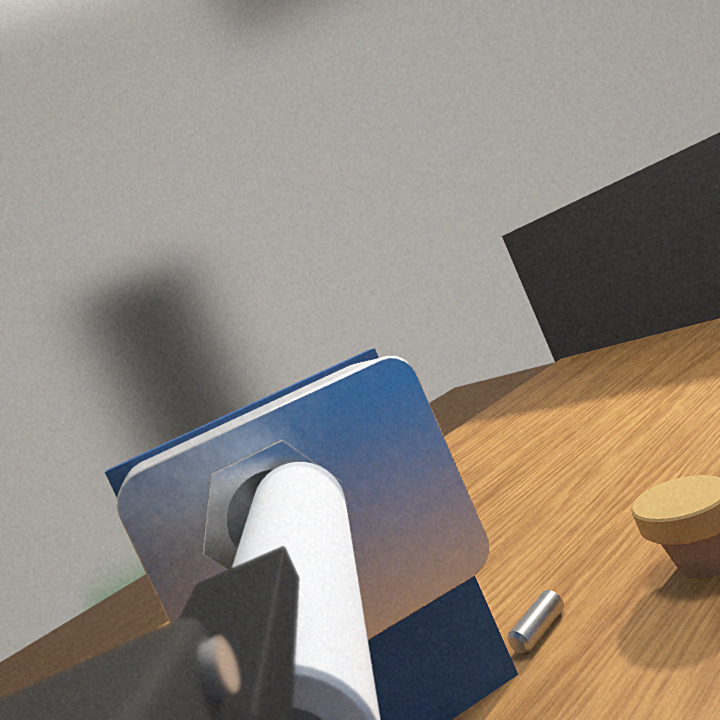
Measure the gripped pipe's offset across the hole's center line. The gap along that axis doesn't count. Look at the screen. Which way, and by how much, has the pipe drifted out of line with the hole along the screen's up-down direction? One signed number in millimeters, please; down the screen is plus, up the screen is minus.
-4 mm
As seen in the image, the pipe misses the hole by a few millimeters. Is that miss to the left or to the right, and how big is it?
To the right, 7 mm
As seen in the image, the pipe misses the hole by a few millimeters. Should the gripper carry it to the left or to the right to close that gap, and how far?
To the left, 7 mm
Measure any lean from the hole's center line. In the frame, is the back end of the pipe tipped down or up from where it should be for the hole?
down
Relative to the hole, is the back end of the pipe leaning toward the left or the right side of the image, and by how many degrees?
Toward the left side, 13 degrees
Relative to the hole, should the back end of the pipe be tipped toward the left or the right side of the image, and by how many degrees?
Toward the right side, 13 degrees
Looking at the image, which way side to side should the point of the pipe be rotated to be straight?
Left
